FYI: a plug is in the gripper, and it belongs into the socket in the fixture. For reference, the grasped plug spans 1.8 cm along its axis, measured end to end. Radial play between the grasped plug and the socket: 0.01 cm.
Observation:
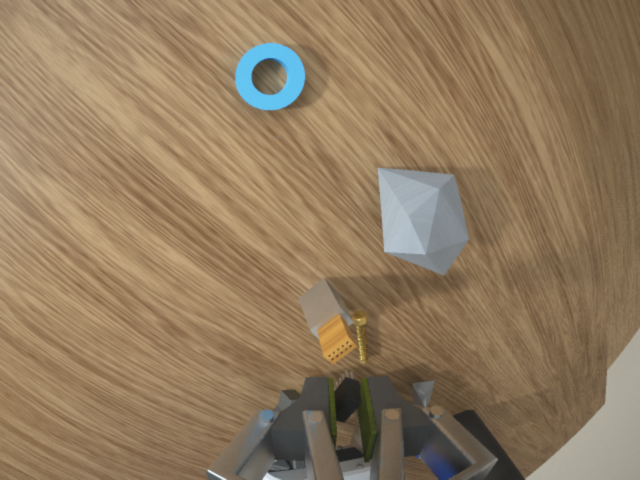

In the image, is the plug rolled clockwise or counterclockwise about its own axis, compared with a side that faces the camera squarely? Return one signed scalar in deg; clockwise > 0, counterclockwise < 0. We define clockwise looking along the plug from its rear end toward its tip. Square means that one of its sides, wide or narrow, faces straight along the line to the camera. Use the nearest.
33

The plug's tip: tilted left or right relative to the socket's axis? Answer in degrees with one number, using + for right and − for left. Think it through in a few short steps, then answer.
Tip at (342, 379)
10 mm back along its center line: (344, 396)
If it were straight, that would be at (347, 394)
The difference has a component of 3.4 px left
At about 2.56 px/mm, that's 3.4 / 2.56 = 1.3 mm
Its rear end leans asin(1.3 / 10) = 7° that way, so its tip points right
Final answer: 7

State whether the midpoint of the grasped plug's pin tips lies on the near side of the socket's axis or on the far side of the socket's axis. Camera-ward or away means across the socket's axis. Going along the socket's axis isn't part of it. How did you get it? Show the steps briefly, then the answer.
Tip at (342, 379), socket at (340, 351)
Gap along the axis ≈ 15.9 mm
Pushed straight in, it lands at (336, 358)
Its miss has a component of 5.9 px to the far side
Scale that way ≈ 1.77 px/mm
Offset = 5.9 / 1.77 = 3.3 mm
Final answer: Far side

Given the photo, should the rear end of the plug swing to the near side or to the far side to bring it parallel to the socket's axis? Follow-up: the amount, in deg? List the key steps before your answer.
Tip at (342, 379)
10 mm back along its center line: (344, 396)
If it were straight, that would be at (347, 394)
The difference has a component of 1.4 px to the far side
At about 1.82 px/mm, that's 1.4 / 1.82 = 0.8 mm
Its rear end leans asin(0.8 / 10) = 5° that way, so its tip points to the near side
Final answer: Near side, 5°

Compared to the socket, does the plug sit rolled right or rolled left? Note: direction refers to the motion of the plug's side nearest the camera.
Left

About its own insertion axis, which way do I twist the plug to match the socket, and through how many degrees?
Clockwise, through 25 degrees.

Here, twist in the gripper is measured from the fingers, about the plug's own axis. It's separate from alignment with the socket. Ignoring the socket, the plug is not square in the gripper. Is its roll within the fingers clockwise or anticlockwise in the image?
Clockwise

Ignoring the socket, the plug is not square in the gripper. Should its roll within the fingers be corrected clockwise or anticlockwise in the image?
Anticlockwise

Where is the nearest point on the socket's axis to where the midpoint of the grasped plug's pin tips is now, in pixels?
(347, 371)
